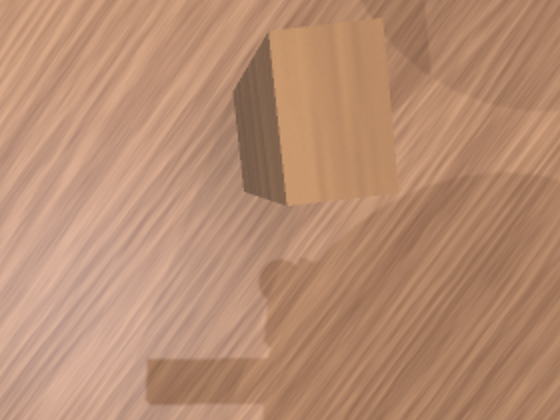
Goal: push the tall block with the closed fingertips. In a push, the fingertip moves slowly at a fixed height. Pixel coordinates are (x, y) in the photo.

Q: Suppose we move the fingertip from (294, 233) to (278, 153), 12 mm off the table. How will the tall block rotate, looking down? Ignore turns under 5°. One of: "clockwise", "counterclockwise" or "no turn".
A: no turn
